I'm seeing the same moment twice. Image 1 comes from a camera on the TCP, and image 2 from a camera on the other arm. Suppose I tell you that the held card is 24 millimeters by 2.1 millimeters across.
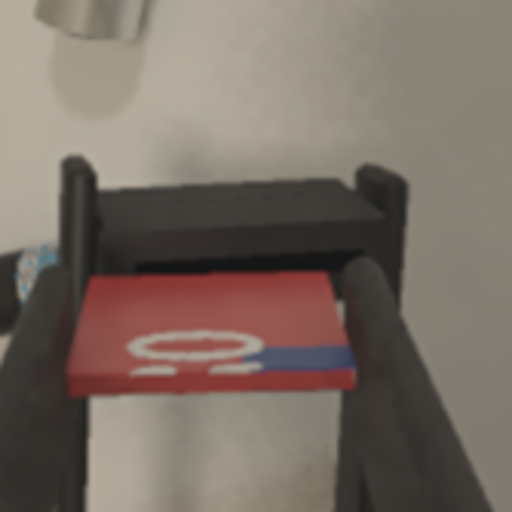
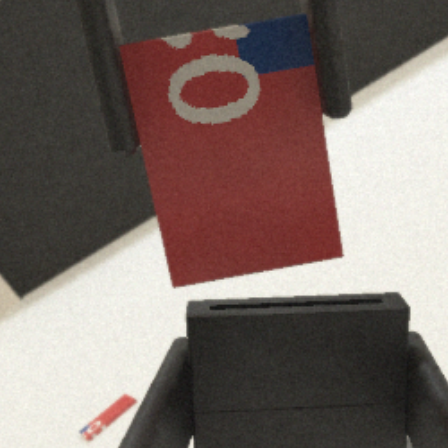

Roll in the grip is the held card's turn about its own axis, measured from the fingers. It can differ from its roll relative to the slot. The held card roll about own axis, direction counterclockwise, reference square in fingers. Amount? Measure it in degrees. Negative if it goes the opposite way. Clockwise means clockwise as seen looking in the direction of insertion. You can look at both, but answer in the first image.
0
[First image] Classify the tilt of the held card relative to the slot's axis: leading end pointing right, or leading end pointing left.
Right
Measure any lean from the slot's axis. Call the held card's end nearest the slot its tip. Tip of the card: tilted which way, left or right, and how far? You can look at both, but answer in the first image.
8° to the right
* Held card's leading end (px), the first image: (208, 284)
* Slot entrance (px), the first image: (250, 267)
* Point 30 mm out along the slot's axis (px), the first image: (311, 349)
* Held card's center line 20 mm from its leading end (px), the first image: (209, 340)
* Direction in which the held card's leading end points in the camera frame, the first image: [-0.02, -0.25, 0.97]
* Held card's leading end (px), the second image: (258, 271)
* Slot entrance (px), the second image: (296, 304)
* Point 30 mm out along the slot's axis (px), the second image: (292, 82)
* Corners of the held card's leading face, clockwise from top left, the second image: (173, 285), (342, 254), (344, 257), (172, 288)
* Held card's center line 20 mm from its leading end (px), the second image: (231, 125)
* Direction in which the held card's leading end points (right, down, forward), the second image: [0.16, 0.93, 0.33]
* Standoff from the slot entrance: 5.0 mm
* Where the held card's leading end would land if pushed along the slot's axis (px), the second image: (259, 306)
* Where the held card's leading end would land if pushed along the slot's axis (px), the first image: (201, 272)
